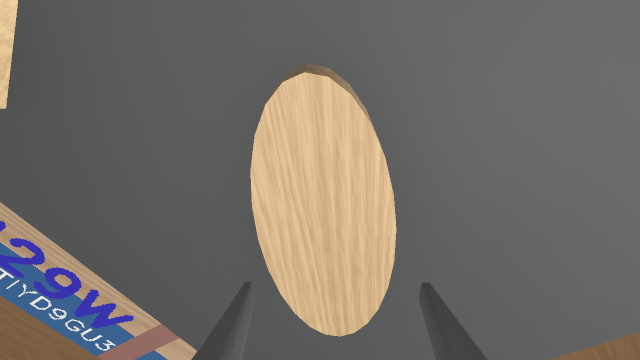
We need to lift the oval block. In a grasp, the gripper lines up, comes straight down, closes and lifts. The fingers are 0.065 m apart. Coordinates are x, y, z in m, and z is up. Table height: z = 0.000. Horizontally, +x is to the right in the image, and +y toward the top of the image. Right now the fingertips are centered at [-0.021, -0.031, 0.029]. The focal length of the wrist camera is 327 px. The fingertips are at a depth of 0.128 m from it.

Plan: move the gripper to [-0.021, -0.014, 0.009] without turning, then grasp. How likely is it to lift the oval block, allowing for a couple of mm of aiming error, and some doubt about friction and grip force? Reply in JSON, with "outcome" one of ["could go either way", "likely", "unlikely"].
{"outcome": "could go either way"}

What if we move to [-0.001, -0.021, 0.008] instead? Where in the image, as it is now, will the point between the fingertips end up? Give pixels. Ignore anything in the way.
[381, 238]

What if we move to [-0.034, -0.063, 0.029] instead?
[304, 341]
